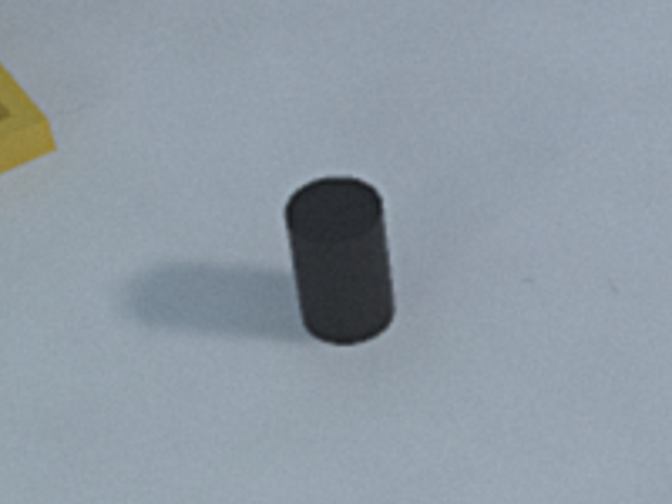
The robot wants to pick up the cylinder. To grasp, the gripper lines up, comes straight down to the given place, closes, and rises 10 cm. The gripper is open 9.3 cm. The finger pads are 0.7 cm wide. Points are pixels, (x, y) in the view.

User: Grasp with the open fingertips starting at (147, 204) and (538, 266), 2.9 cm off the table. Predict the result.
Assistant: It's held firmly, and lifts cleanly.
